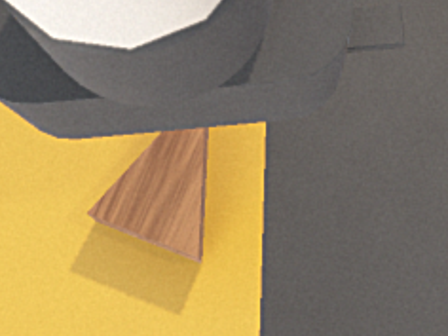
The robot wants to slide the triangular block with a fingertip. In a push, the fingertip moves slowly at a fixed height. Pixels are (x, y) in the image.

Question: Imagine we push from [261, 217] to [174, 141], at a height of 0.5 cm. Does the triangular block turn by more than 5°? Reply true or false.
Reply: true
